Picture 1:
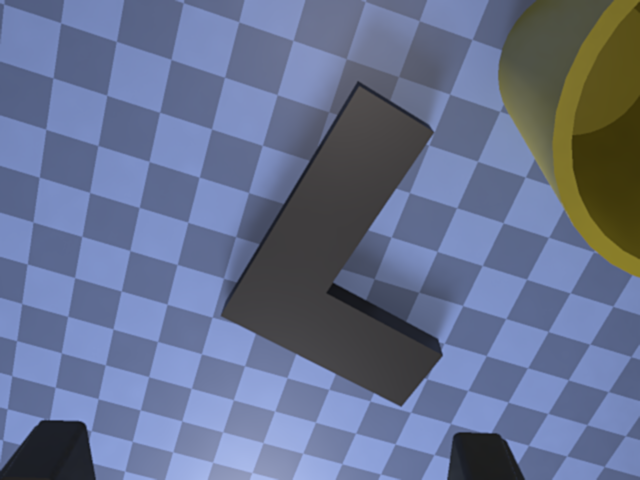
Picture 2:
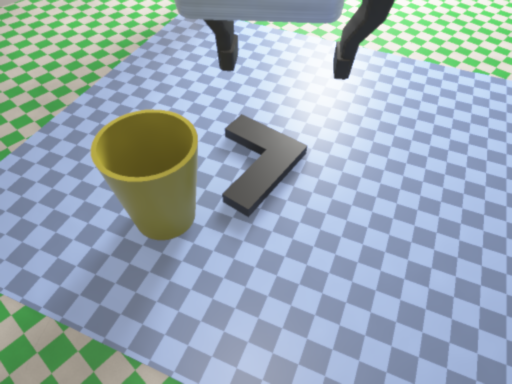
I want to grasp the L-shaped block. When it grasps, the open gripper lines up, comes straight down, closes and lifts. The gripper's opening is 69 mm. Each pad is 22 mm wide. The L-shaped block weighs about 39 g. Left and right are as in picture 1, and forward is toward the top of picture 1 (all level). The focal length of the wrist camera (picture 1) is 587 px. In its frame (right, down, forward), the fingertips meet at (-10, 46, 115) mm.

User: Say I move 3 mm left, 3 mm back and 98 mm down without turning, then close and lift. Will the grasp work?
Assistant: Yes.

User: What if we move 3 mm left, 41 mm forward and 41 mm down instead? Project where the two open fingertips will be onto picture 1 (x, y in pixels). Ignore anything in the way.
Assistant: (121, 204) and (417, 212)

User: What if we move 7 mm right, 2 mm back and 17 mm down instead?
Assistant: (155, 418) and (462, 427)

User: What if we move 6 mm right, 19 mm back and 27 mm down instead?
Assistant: (171, 443) and (444, 451)

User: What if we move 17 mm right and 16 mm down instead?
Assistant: (200, 417) and (513, 426)

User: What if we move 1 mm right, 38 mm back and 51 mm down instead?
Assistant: (181, 436) and (409, 443)

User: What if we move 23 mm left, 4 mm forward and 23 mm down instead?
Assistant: (30, 379) and (328, 388)

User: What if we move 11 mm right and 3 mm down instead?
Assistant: (152, 458) and (496, 469)
